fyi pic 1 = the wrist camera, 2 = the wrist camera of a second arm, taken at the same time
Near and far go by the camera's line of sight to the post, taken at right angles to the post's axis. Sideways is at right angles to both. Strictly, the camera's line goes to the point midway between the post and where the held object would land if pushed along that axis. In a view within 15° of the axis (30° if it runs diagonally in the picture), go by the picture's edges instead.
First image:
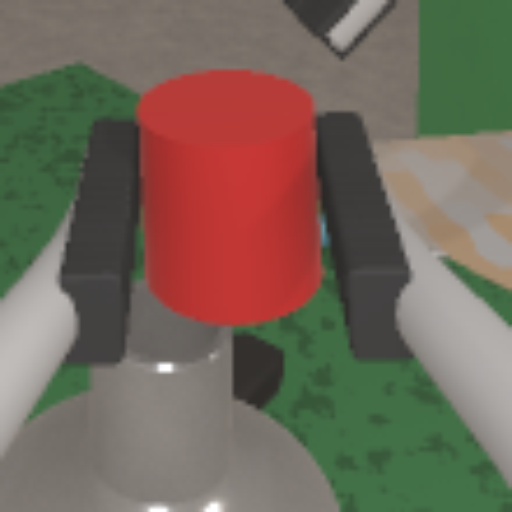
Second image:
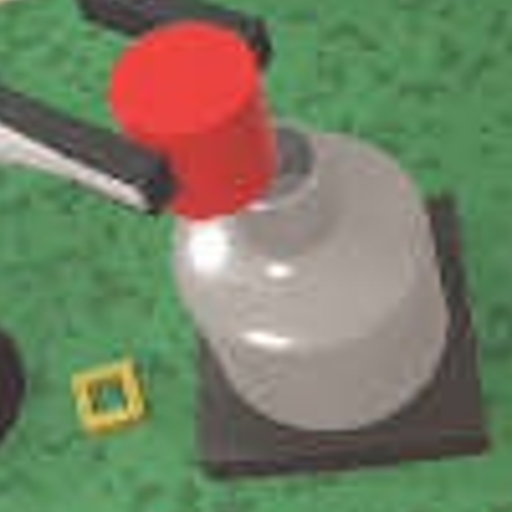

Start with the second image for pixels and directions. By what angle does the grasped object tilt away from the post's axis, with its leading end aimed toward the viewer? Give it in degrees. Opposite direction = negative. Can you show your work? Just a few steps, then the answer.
If it were straight, the grasped object would be seen about 37° from end-on
It's seen about 40° from end-on
Its rear end leans 40 - 37 = 3° away from the viewer, so its leading end points toward the viewer
Answer: 3
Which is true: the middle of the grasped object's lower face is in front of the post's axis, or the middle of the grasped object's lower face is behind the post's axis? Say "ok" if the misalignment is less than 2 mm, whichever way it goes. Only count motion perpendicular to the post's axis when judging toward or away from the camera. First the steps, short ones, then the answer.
The second image: leading end at [209, 162], post at [270, 161]
The first image: leading end at [233, 270], post at [162, 319]
Let g be the gap along the axis, d the offset away from the second image's camera, and s the offset to the right in the second image
s ≈ -11.6 mm
In the second image it looks 3.5 mm out along the axis: 0.59 g + 0.8 d + 0.03 s = 3.5
In the first image it looks 6.8 mm out along the axis: 0.85 g - 0.38 d + 0.36 s = 6.8
Solving: g = 11.3 mm, d = -3.5 mm
Answer: In front
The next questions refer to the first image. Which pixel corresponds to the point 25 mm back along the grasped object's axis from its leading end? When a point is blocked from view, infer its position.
[225, 107]
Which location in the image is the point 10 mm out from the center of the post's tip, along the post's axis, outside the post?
[164, 256]
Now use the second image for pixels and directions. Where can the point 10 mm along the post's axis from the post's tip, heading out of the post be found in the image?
[260, 133]
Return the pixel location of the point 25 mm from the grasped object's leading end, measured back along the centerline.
[181, 77]
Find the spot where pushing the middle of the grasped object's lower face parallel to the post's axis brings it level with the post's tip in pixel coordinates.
[222, 194]
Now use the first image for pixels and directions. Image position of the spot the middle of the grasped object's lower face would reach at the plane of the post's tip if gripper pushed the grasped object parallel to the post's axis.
[231, 345]
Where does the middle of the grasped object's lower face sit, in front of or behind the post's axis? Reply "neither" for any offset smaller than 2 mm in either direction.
In front
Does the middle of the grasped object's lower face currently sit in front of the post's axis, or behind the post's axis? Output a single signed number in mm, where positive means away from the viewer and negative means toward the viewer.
-5.1
